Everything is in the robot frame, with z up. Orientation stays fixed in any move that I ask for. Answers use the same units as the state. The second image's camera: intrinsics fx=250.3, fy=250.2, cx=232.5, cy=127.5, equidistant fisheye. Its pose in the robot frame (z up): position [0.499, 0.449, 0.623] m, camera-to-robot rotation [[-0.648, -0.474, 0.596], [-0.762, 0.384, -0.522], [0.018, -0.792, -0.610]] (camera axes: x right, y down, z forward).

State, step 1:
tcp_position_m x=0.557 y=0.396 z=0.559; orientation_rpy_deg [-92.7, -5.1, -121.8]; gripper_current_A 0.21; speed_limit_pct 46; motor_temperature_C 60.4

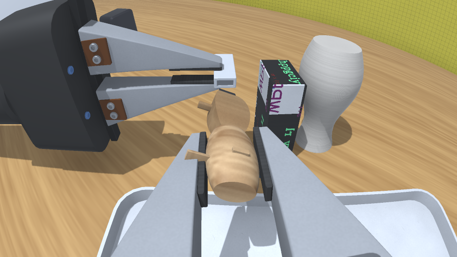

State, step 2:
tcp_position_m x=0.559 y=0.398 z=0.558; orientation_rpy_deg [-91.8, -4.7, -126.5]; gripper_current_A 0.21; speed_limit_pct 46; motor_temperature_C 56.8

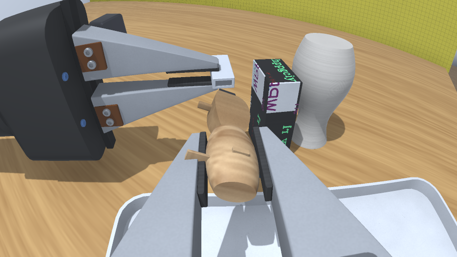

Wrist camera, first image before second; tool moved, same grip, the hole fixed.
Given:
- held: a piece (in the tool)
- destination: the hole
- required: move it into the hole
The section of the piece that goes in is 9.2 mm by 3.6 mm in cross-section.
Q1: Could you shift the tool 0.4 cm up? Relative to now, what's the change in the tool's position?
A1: x=0.000 y=0.000 z=0.004
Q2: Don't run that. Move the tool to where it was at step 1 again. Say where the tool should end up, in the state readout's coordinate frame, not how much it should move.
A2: x=0.557 y=0.396 z=0.559
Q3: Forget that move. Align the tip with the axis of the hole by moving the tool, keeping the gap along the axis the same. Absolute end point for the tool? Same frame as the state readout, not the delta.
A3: x=0.559 y=0.398 z=0.558
